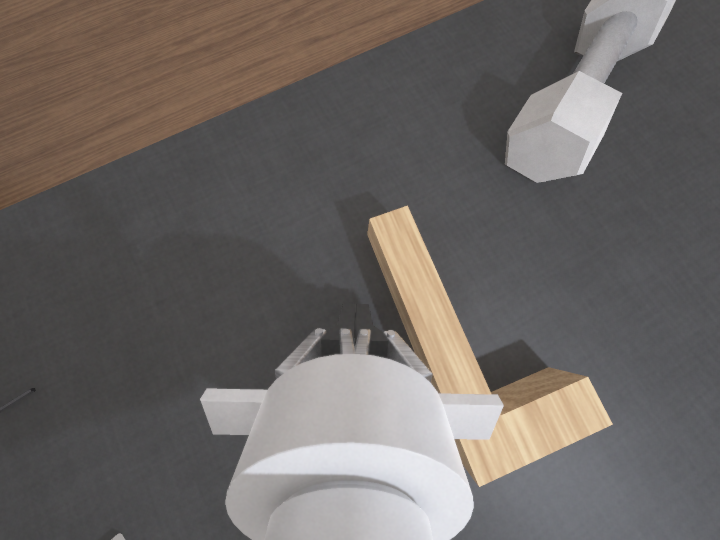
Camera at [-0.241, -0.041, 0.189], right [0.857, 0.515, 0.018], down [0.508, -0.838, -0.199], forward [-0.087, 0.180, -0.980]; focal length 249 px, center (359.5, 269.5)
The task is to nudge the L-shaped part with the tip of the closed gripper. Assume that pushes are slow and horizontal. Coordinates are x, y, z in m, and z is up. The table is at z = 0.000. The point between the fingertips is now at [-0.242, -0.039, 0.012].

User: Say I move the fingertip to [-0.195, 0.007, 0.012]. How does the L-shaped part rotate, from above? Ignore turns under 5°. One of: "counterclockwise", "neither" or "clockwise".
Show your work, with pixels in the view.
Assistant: The push goes from [355, 316] to [444, 294].
In the view, it goes mostly right.
The center of mass is at [458, 350].
The push's line passes above the center of mass.
Pushing right, above the center of mass, turns it clockwise.
Answer: clockwise
